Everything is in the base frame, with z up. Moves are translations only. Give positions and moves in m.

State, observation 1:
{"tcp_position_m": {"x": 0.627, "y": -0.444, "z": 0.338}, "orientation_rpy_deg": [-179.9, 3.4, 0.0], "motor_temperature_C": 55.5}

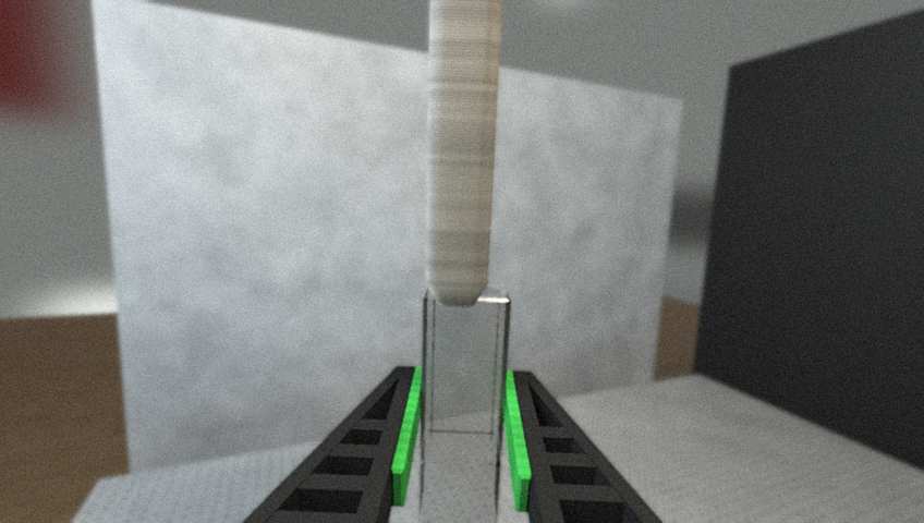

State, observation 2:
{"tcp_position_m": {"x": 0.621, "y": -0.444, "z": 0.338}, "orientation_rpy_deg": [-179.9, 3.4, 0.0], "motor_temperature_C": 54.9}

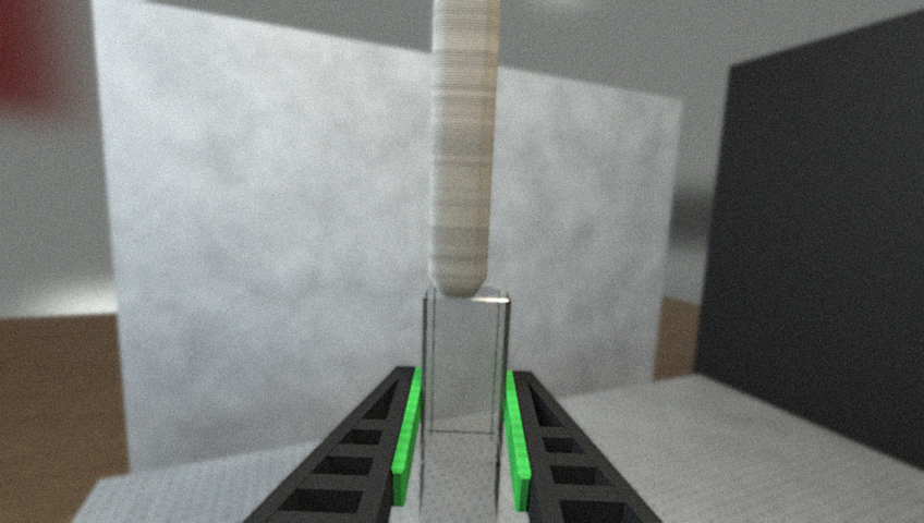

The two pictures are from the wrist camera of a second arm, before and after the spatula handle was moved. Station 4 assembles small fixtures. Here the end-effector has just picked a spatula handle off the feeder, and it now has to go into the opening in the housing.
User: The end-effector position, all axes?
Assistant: {"x": 0.621, "y": -0.444, "z": 0.338}

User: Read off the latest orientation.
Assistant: [-179.9, 3.4, 0.0]
